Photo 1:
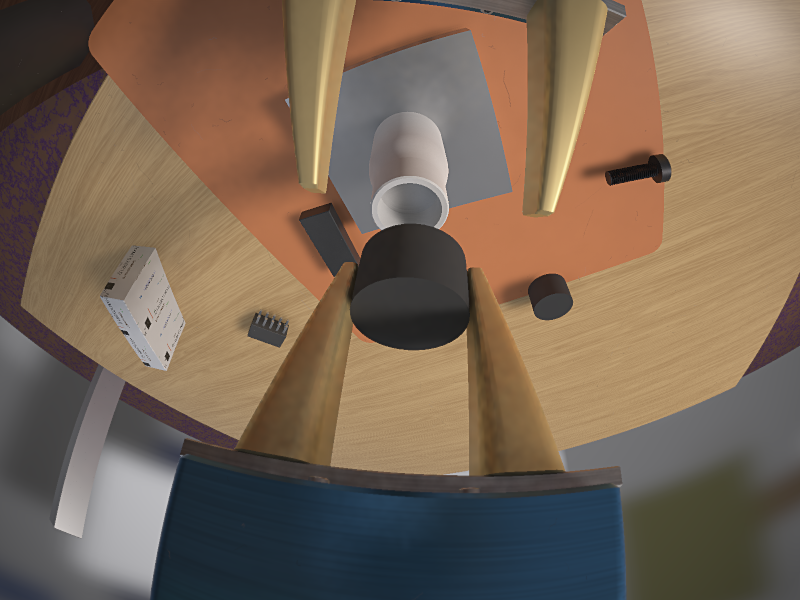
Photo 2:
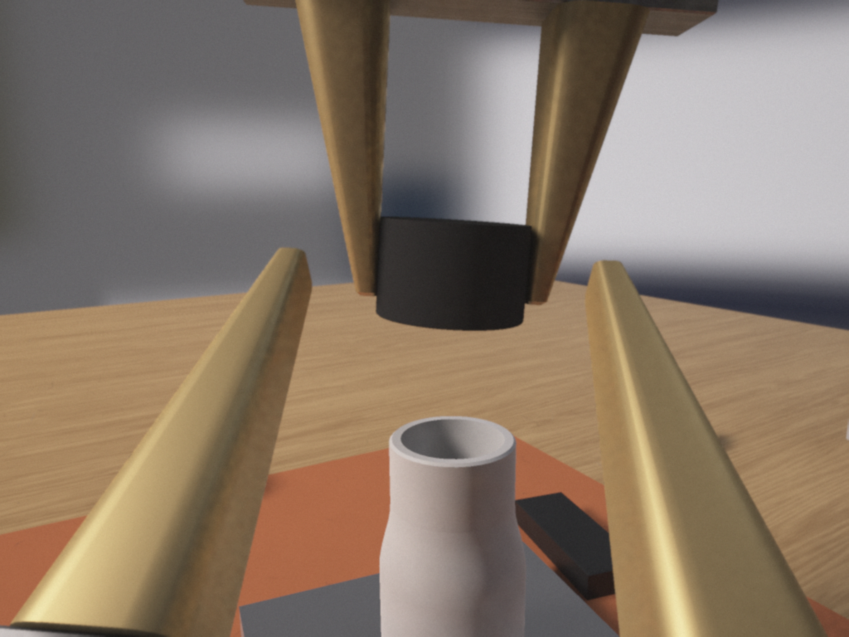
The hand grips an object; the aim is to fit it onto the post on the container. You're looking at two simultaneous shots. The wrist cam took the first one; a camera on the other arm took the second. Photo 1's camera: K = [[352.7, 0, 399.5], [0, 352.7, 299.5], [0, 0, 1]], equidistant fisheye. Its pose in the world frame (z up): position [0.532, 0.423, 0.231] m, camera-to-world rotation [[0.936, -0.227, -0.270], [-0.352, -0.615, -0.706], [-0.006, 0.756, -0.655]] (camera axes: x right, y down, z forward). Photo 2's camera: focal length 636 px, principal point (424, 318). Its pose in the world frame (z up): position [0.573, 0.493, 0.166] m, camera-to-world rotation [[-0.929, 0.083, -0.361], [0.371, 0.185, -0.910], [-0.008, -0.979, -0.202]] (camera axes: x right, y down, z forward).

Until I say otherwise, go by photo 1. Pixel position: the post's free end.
(409, 210)

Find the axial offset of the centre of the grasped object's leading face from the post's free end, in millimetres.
35.8

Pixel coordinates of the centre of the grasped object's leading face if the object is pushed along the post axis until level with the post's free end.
(411, 212)

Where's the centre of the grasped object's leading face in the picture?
(413, 264)

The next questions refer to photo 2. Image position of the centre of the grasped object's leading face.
(449, 316)

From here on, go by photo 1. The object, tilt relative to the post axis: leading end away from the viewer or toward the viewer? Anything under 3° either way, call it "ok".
ok

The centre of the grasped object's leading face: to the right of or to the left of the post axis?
right

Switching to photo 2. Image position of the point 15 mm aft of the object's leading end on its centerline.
(452, 262)

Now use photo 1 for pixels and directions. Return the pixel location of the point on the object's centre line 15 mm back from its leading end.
(411, 293)

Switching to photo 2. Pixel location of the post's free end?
(452, 437)

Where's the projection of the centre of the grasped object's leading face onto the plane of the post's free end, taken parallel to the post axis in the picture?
(449, 436)

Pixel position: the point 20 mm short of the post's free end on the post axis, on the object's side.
(452, 371)

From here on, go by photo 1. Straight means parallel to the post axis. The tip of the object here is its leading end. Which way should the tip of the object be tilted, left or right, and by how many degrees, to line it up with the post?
Left, 4 degrees

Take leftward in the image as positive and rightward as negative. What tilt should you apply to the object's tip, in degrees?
4°
